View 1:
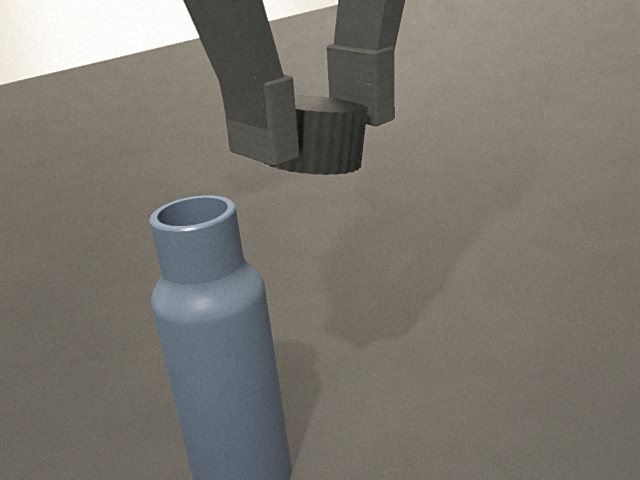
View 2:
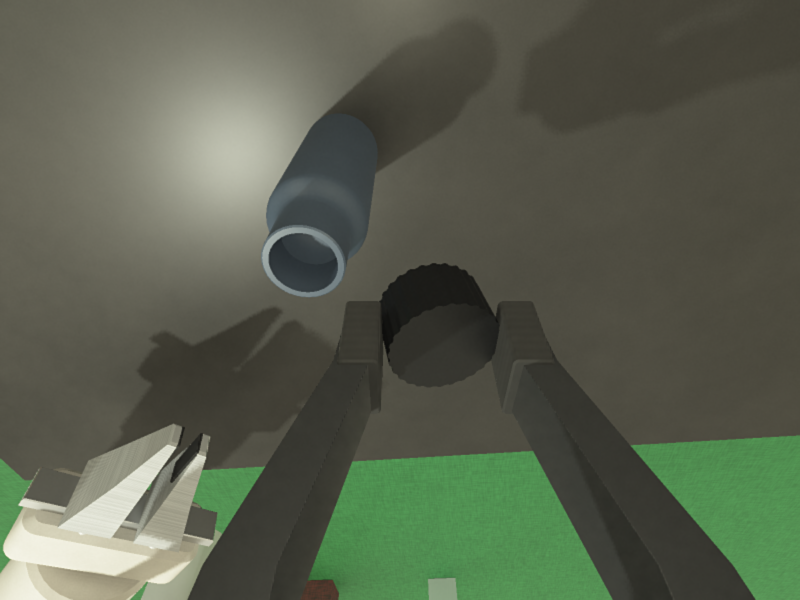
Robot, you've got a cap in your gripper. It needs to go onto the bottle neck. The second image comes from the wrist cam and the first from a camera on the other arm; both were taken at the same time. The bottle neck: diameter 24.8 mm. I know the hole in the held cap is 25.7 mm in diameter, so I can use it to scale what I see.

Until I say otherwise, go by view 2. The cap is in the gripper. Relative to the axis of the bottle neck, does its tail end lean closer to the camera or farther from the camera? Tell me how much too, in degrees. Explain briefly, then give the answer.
Leading end at (429, 306)
10 mm back along its center line: (437, 329)
If it were straight, that would be at (430, 328)
The difference has a component of 0.7 px farther from the camera
At about 2.78 px/mm, that's 0.7 / 2.78 = 0.3 mm
Its tail end leans asin(0.3 / 10) = 2° that way, so its leading end points closer to the camera
Answer: 2 degrees farther

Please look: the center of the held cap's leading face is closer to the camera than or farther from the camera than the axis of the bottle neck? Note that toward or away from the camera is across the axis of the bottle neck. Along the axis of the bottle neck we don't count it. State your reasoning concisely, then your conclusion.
View 2: leading end at (429, 306), bottle neck at (303, 264)
View 1: leading end at (310, 161), bottle neck at (192, 211)
Let g be the gap along the axis, d the offset away from view 2's camera, and s the offset to the right in view 2
s ≈ 38.3 mm
In view 2 it looks -0.2 mm out along the axis: 0.55 g + 0.8 d - 0.22 s = -0.2
In view 1 it looks 8.6 mm out along the axis: 0.93 g - 0.34 d + 0.14 s = 8.6
Solving: g = 5.8 mm, d = 6.3 mm
Answer: Farther

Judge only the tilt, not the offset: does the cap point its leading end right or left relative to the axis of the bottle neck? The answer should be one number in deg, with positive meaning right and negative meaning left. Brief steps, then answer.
Leading end at (429, 306)
10 mm back along its center line: (437, 329)
If it were straight, that would be at (430, 328)
The difference has a component of 7.1 px right
At about 3.52 px/mm, that's 7.1 / 3.52 = 2.0 mm
Its tail end leans asin(2.0 / 10) = 12° that way, so its leading end points left
Answer: -12
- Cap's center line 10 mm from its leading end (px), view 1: (312, 129)
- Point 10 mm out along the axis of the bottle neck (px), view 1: (186, 178)
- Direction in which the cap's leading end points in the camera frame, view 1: [-0.09, 0.94, 0.34]
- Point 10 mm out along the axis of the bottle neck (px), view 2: (296, 283)
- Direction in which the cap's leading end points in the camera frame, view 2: [-0.20, -0.64, 0.75]
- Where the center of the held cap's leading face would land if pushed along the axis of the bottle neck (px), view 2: (428, 295)
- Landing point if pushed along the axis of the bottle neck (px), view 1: (312, 178)

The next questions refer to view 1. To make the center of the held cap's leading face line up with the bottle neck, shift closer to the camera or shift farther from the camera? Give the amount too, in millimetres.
12.9 mm closer

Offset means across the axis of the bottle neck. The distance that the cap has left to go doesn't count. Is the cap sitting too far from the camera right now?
Yes
